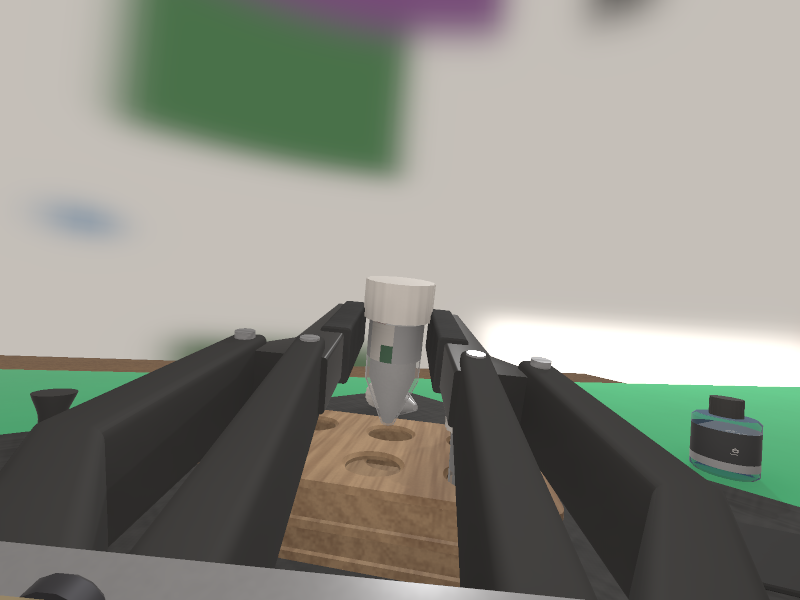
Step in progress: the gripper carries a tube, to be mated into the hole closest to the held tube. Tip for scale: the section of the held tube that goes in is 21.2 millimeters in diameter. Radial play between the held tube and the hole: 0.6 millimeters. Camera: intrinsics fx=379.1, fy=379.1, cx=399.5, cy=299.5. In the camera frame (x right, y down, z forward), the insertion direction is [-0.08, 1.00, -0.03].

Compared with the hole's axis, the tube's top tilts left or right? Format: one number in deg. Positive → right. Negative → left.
1

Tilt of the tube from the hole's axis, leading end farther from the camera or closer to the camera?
farther

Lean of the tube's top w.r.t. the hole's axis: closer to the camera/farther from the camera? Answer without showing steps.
closer

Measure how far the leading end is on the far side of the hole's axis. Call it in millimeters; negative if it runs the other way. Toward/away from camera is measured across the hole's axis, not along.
-0.7

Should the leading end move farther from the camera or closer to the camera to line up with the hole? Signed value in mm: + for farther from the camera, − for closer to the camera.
0.7
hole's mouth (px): (373, 462)
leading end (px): (387, 422)
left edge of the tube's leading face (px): (380, 421)
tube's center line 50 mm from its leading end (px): (399, 301)
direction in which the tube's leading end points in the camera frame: [-0.10, 0.98, 0.16]
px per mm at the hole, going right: 2.5
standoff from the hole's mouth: 16.7 mm
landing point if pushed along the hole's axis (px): (384, 464)
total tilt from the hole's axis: 11 degrees
